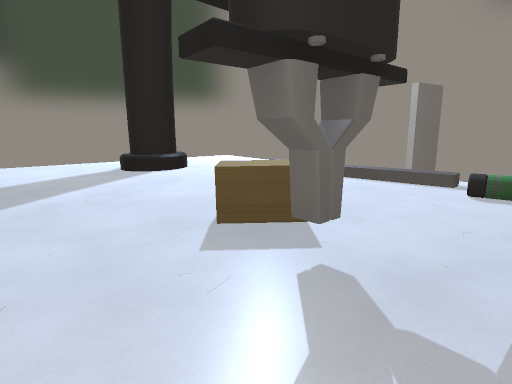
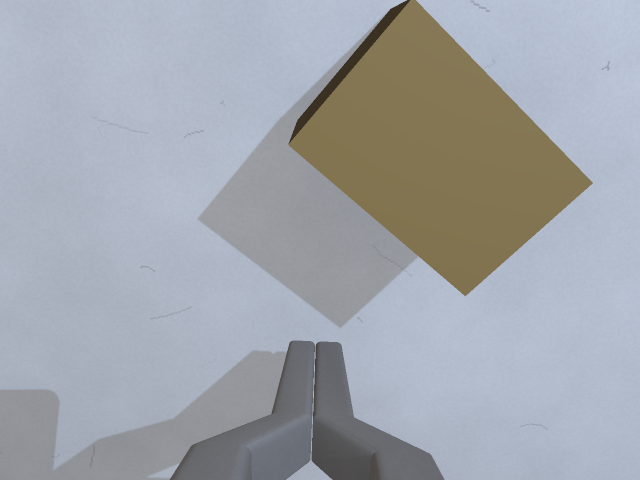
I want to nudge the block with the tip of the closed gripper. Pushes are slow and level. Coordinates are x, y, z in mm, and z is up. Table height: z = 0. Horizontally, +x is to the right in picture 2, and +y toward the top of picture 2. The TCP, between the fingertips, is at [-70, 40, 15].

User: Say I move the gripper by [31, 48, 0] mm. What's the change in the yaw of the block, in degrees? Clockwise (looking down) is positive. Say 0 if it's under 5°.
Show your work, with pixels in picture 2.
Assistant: The push goes from [314, 364] to [454, 188].
In picture 2, it goes mostly up.
The center of mass is at [426, 147].
The push's line passes right of the center of mass.
Pushing up, right of the center of mass, turns it counterclockwise.
Answer: -40
